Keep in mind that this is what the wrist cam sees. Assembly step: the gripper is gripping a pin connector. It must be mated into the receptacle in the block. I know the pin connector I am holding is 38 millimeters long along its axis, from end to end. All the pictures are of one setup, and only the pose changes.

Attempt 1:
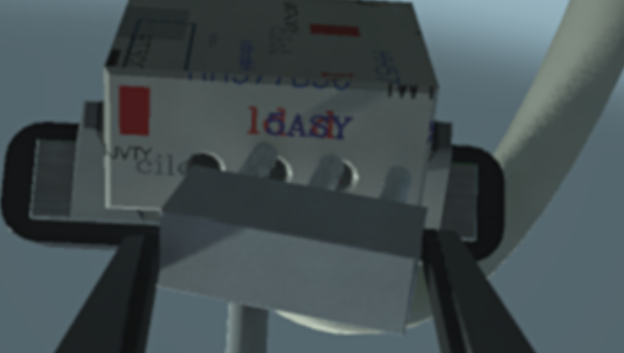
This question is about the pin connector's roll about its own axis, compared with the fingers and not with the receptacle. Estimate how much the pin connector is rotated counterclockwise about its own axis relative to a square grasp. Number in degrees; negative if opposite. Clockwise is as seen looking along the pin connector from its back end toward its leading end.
-6
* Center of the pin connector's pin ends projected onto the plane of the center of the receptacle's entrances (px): [330, 154]
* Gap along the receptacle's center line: 0.44 cm

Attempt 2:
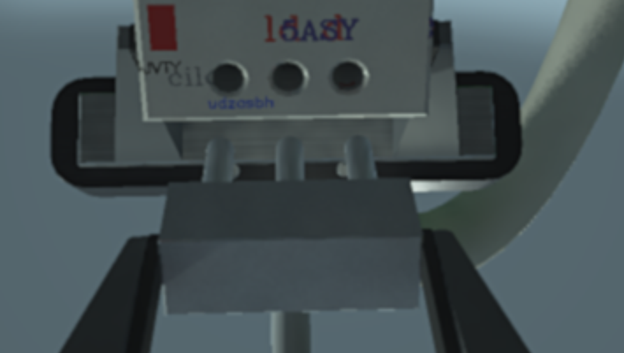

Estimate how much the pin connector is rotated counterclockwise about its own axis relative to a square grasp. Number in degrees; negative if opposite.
0
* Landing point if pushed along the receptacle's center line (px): [288, 78]
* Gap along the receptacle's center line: 2.89 cm

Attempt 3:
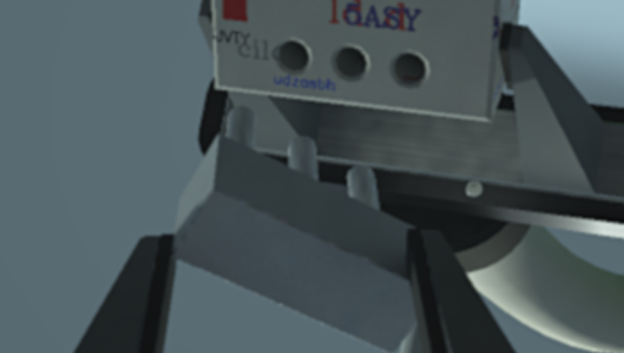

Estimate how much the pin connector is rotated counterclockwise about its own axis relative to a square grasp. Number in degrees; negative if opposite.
-30
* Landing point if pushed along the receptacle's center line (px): [348, 82]
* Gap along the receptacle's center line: 3.12 cm

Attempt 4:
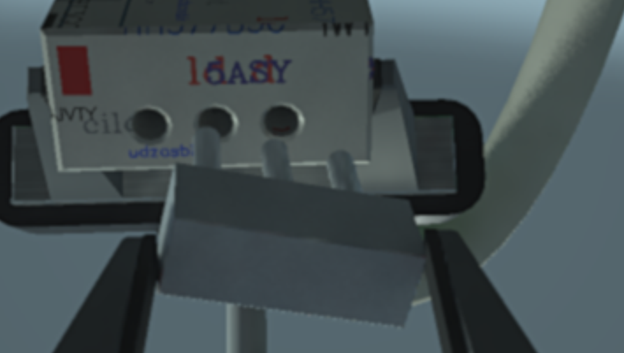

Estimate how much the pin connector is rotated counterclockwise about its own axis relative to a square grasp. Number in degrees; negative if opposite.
-14
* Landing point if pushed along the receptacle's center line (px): [273, 126]
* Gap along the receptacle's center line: 0.91 cm

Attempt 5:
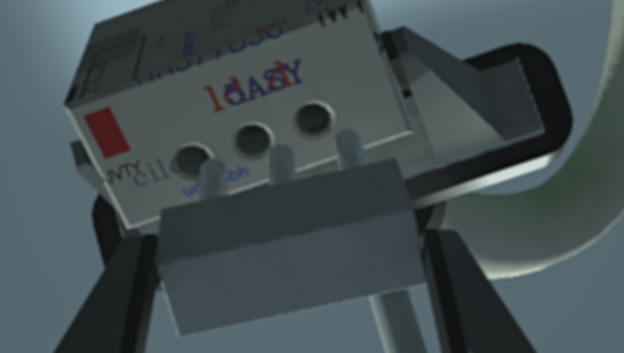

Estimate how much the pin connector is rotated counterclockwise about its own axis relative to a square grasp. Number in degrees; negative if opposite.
+11
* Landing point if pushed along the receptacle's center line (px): [279, 127]
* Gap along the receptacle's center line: 1.12 cm
